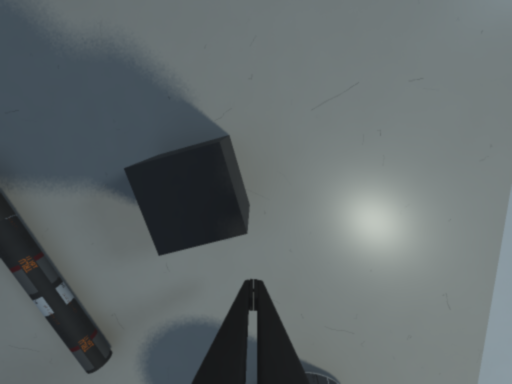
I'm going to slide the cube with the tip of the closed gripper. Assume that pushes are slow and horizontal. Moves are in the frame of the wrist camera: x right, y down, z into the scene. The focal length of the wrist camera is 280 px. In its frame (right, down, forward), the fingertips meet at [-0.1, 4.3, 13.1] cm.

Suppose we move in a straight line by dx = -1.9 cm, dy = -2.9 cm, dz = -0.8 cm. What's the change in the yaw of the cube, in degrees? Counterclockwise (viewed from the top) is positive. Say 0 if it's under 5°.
0

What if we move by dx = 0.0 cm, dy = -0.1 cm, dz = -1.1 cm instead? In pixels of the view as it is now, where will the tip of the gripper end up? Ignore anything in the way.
[253, 289]
